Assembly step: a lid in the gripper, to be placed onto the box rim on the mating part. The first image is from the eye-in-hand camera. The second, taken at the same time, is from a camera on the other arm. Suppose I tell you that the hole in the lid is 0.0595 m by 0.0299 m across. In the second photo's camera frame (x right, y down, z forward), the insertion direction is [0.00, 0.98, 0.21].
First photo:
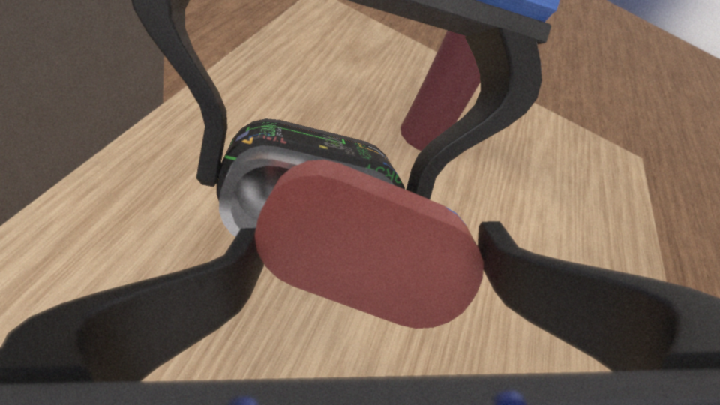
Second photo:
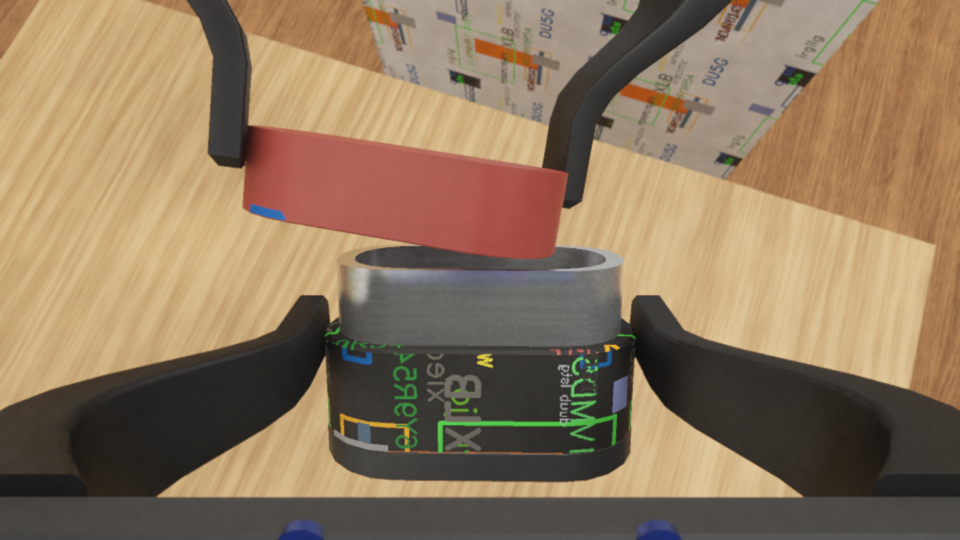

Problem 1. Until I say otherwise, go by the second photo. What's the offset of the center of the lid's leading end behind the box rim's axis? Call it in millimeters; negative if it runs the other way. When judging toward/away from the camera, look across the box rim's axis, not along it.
1.2
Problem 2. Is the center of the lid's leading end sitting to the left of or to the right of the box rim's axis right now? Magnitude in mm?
Left, 16.2 mm
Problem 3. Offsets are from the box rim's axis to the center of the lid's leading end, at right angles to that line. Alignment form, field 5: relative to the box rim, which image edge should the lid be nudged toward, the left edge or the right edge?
Right edge
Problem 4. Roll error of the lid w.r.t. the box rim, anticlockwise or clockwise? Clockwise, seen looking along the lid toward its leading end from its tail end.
Clockwise
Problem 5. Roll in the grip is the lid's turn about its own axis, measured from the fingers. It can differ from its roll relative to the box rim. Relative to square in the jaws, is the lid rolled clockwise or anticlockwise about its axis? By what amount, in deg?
Clockwise, 25 degrees
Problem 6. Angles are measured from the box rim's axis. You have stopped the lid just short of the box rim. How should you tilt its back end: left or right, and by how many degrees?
Left, 8°
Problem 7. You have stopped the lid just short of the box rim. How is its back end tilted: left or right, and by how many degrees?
Right, 8°
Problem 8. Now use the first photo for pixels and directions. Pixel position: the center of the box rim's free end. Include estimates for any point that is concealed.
(316, 214)
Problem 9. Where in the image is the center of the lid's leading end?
(370, 233)
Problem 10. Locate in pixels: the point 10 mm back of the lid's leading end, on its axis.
(370, 247)
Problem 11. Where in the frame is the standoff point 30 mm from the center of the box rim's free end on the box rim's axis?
(322, 263)
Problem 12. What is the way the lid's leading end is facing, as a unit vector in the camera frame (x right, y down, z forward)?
[0.01, -0.34, 0.94]
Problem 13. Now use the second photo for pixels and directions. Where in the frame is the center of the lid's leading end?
(400, 227)
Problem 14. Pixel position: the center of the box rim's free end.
(480, 256)
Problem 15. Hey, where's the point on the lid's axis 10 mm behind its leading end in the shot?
(406, 178)
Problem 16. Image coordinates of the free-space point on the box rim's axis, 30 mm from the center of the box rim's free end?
(480, 105)
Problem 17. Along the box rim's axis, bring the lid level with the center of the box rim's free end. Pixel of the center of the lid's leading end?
(401, 256)
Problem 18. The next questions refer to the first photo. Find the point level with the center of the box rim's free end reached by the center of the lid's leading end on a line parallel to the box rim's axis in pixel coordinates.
(367, 224)
